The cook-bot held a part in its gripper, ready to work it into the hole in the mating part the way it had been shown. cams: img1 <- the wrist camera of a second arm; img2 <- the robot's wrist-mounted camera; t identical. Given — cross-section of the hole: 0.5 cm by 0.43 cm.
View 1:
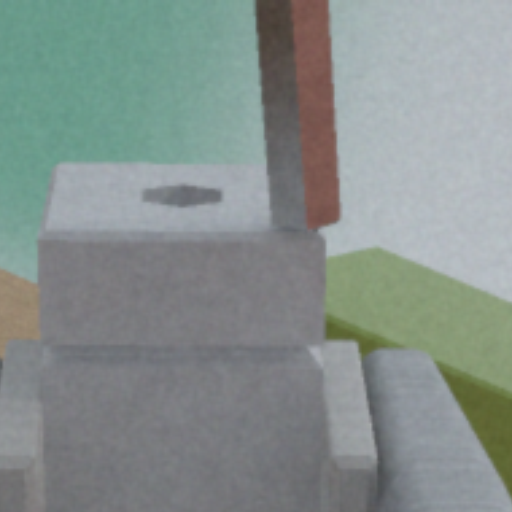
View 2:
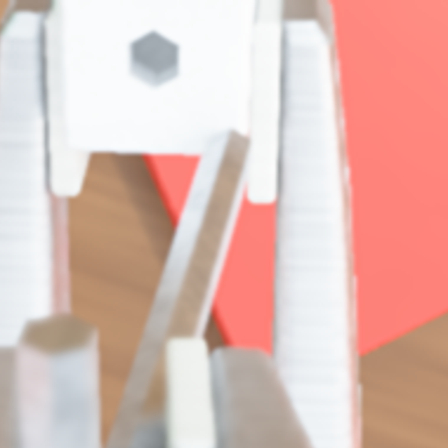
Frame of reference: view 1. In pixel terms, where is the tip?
(305, 217)

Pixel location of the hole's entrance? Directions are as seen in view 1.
(182, 195)

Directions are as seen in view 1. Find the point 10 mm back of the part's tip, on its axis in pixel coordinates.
(293, 26)

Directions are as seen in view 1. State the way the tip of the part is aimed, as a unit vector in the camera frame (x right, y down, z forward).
[0.06, 0.81, 0.58]

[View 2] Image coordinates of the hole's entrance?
(153, 60)

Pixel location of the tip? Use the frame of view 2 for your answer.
(230, 147)

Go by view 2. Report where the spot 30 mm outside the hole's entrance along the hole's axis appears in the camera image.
(114, 179)

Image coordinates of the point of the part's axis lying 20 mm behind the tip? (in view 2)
(191, 275)

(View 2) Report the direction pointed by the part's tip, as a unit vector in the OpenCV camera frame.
[0.14, -0.62, 0.77]

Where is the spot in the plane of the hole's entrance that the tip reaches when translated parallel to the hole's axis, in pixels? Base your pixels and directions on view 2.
(231, 145)

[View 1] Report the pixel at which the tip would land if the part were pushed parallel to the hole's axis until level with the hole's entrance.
(305, 229)

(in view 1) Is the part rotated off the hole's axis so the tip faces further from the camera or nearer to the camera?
further

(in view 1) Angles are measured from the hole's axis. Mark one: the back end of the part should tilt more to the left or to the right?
right

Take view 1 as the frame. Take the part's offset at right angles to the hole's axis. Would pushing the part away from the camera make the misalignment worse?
No

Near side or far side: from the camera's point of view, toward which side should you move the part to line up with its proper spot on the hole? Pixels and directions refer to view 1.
Far side

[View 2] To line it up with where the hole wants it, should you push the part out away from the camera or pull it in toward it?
Pull in
